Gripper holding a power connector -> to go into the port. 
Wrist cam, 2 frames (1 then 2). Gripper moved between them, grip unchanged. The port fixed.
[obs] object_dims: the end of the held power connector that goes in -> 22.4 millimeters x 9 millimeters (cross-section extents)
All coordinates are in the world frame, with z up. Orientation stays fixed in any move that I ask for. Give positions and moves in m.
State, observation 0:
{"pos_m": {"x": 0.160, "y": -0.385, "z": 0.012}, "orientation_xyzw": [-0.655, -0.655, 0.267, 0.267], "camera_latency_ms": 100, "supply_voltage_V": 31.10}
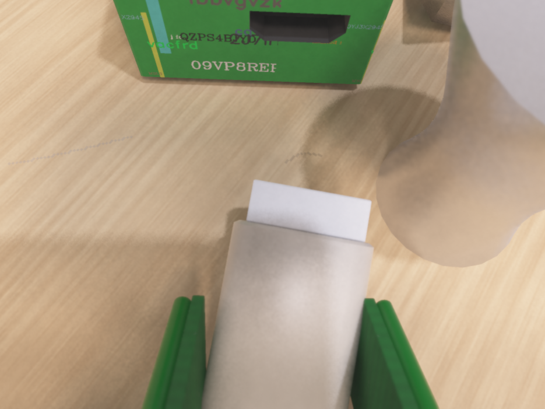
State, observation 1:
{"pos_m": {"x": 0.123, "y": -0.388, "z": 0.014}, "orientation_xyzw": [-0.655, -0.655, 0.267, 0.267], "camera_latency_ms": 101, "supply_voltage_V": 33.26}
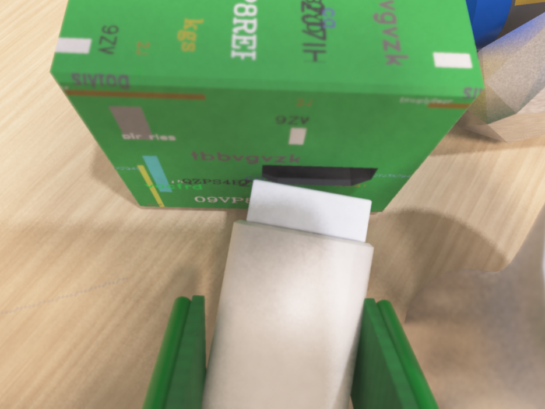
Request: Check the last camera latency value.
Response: 101 ms

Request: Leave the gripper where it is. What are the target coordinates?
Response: {"x": 0.123, "y": -0.388, "z": 0.014}

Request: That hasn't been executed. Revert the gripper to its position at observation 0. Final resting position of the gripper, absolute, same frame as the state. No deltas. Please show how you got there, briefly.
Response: Now at {"x": 0.123, "y": -0.388, "z": 0.014}
Move by {"x": 0.037, "y": 0.003, "z": -0.002}
x: 0.123 + 0.037 = 0.160
y: -0.388 + 0.003 = -0.385
z: 0.014 - 0.002 = 0.012
=> {"x": 0.160, "y": -0.385, "z": 0.012}
